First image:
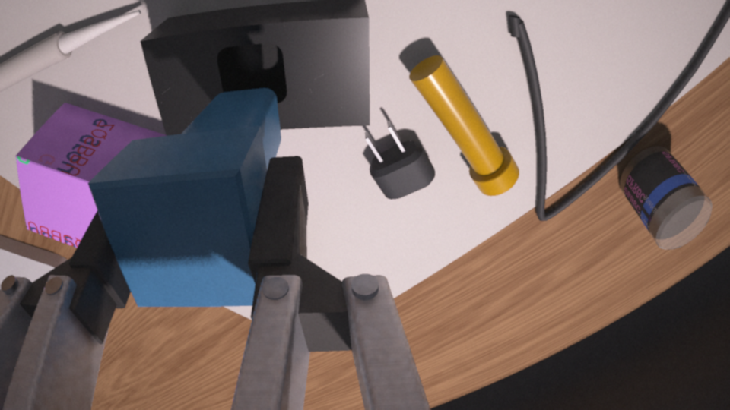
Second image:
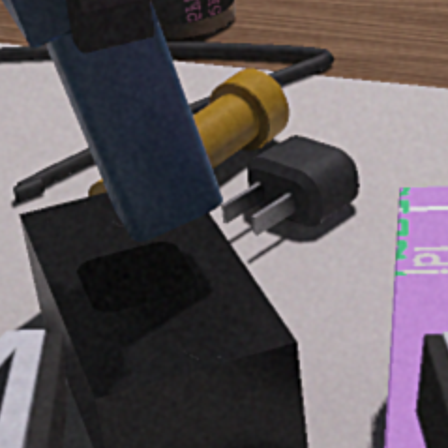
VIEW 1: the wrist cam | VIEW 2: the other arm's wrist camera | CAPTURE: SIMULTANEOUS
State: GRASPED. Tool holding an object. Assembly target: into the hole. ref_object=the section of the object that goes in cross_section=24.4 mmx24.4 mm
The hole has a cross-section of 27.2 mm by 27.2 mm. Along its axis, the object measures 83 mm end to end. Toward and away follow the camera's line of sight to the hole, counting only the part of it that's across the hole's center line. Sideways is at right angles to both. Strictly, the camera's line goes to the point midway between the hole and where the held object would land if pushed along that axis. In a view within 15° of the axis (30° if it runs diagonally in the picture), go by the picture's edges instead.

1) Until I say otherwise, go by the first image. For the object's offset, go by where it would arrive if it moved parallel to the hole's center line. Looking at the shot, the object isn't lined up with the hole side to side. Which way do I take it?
Left

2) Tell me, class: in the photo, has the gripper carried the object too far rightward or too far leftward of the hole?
It has carried it too far rightward.

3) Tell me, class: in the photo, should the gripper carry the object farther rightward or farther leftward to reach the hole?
It should carry it farther leftward.

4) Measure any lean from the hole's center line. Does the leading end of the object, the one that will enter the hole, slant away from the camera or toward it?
away

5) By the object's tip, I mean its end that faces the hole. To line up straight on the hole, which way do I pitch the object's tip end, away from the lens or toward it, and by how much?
Toward the lens, 10°

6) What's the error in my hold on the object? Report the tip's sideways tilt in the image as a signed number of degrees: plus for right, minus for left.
4°

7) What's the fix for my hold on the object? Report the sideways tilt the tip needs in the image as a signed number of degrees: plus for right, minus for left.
-4°

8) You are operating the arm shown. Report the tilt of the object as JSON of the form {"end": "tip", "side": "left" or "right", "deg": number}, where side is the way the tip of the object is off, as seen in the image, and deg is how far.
{"end": "tip", "side": "right", "deg": 4}

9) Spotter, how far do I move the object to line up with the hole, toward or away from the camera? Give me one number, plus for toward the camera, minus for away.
+9.6 mm

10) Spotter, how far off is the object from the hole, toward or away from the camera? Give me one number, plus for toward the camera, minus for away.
-9.6 mm
